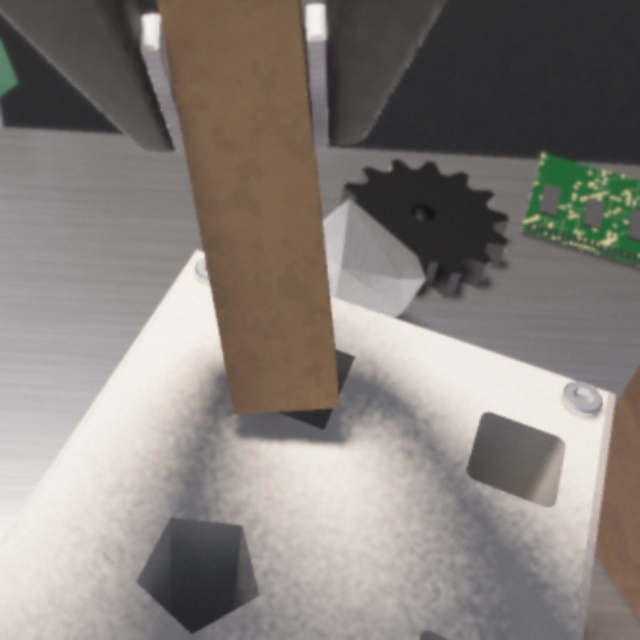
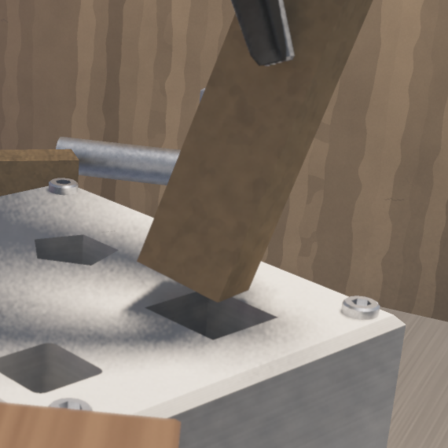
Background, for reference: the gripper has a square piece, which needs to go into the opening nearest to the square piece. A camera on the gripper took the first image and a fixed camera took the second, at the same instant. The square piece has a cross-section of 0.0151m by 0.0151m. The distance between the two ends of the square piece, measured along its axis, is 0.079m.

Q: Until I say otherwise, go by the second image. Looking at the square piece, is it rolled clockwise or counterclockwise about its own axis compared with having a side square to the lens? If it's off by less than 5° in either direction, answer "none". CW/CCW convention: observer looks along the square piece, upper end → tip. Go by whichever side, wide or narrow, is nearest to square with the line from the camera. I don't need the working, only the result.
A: Clockwise

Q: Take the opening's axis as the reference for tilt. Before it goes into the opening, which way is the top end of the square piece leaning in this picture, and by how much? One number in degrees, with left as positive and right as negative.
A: -16.7°

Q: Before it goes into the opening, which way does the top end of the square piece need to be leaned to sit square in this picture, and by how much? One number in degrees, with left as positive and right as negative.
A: 16.7°

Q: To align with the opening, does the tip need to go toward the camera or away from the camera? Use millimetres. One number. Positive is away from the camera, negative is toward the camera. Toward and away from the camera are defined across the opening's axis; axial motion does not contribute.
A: -3.1

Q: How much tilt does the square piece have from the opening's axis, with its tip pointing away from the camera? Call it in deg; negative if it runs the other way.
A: -6.0

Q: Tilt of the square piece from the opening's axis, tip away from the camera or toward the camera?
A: Toward

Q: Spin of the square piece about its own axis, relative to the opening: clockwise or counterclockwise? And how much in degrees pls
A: Counterclockwise, 20.5°

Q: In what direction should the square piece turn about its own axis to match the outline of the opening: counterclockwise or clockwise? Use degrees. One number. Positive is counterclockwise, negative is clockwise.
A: -20.5
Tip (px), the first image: (286, 377)
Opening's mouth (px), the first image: (294, 374)
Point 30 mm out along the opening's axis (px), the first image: (316, 236)
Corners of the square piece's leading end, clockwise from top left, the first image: (239, 349), (335, 342), (339, 407), (233, 414)
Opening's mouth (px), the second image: (211, 312)
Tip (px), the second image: (193, 276)
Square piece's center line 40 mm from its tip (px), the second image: (289, 45)
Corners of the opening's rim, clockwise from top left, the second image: (144, 307), (209, 287), (278, 317), (212, 340)
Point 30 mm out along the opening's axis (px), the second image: (228, 134)
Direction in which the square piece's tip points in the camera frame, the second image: [-0.35, 0.89, 0.29]
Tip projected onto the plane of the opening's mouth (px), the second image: (191, 303)
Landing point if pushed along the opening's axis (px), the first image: (283, 396)
